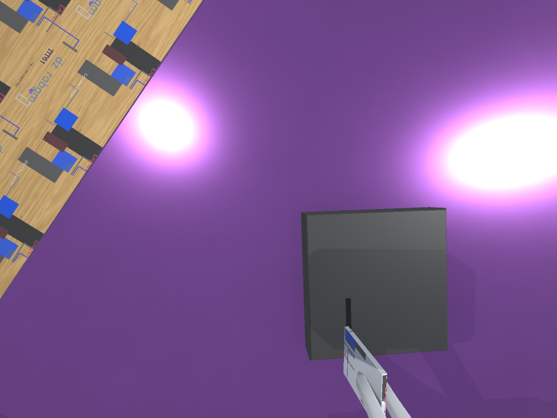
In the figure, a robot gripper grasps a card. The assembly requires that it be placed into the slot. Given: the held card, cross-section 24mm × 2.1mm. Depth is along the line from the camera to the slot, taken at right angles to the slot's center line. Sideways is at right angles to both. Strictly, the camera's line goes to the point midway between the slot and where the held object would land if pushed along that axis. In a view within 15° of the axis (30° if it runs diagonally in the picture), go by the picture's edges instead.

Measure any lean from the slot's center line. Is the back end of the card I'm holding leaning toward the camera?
No.
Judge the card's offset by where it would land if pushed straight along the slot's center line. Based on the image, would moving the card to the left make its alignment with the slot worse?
Yes
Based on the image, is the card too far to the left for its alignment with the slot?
Yes
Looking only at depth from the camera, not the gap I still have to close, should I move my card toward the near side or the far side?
Toward the near side.
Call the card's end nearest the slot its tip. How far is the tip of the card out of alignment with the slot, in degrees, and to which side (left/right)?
4 degrees, left
